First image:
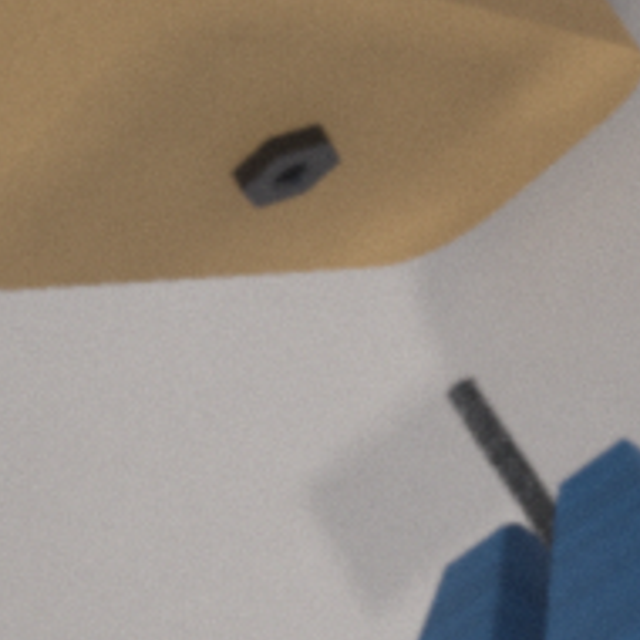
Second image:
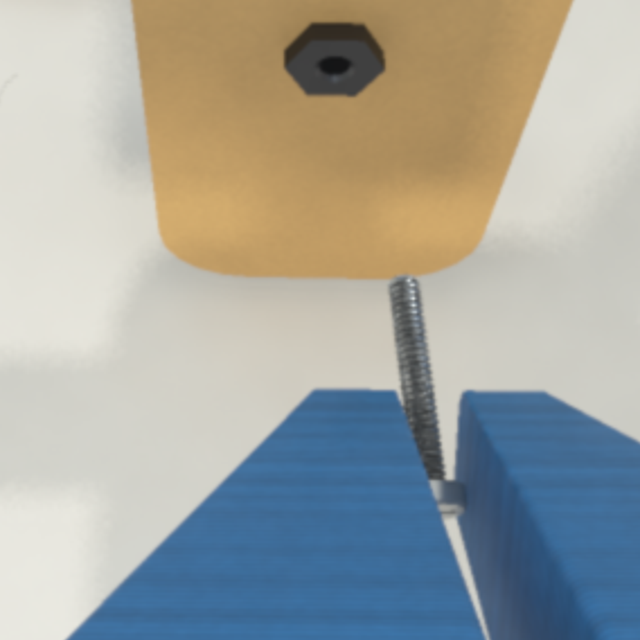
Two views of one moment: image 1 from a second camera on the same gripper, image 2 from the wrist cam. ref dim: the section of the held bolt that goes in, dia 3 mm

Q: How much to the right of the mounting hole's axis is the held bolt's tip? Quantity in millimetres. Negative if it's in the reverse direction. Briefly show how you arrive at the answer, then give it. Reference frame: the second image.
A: Tip at (403, 281), mounting hole at (334, 69)
Gap along the axis ≈ 25.4 mm
Pushed straight in, it lands at (392, 55)
Its miss has a component of 58.8 px to the right
Scale that way ≈ 9.99 px/mm
Offset = 58.8 / 9.99 = 5.9 mm
So: 5.9
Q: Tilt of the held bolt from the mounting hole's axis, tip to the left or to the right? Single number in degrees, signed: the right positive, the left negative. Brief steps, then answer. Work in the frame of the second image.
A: Tip at (403, 281)
10 mm back along its center line: (416, 383)
If it were straight, that would be at (408, 383)
The difference has a component of 8.7 px to the right
At about 11.61 px/mm, that's 8.7 / 11.61 = 0.7 mm
Its tail end leans asin(0.7 / 10) = 4° that way, so its tip points to the left
So: -4
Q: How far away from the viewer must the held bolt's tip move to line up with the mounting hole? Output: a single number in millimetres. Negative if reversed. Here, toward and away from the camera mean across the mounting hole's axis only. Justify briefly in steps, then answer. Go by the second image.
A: The second image: tip at (403, 281), mounting hole at (334, 69)
The first image: tip at (458, 384), mounting hole at (293, 176)
Let g be the gap along the axis, d the offset away from the second image's camera, and s the offset to the right in the second image
s ≈ 5.9 mm
In the second image it looks 18.9 mm out along the axis: 0.79 g + 0.61 d - 0.02 s = 18.9
In the first image it looks 3.4 mm across the axis (right is positive): 0.64 d + 0.77 s = 3.4
Solving: g = 25.5 mm, d = -1.8 mm
So: 1.8
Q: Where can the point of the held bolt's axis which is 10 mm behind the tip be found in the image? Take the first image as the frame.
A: (526, 488)
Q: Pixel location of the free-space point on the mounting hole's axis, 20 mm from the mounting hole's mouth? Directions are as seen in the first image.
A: (397, 363)
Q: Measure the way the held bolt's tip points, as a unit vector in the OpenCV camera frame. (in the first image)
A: [-0.57, -0.74, 0.35]
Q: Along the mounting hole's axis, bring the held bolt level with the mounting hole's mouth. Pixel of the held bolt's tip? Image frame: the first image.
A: (317, 137)
